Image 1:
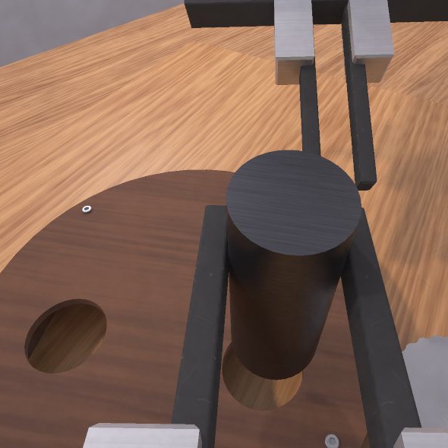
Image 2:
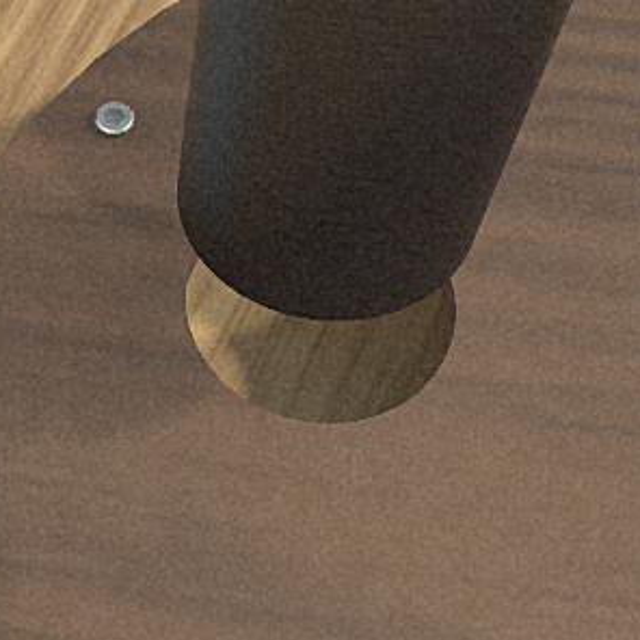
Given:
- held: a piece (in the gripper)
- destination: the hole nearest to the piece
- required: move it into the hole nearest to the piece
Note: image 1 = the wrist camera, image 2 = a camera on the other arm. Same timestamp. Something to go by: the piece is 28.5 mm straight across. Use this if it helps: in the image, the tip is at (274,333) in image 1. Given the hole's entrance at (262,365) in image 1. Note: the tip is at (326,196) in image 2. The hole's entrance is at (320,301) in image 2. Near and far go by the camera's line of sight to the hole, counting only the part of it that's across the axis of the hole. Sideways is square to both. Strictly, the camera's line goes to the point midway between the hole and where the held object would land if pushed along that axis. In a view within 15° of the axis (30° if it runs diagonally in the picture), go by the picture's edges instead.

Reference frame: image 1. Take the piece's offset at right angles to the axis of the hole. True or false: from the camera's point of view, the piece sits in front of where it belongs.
False
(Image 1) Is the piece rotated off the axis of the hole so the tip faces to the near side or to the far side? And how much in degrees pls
Far side, 5.0°
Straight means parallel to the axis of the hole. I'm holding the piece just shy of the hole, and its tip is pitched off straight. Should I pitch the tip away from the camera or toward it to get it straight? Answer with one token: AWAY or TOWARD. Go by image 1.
TOWARD
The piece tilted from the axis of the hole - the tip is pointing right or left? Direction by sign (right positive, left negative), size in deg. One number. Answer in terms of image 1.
-1.3
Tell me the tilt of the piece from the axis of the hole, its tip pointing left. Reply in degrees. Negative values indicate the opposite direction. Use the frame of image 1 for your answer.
+1.3
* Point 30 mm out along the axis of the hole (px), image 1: (264,323)
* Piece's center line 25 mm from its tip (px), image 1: (279,297)
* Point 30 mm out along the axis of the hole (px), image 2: (379,140)
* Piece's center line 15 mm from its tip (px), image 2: (354,87)
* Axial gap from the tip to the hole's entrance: 22 mm
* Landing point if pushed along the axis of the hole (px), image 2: (289,308)
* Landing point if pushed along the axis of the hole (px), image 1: (272,363)
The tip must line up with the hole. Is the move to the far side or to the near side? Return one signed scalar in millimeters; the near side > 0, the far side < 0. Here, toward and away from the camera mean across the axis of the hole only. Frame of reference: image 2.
-2
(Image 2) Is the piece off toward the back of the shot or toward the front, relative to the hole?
Toward the front
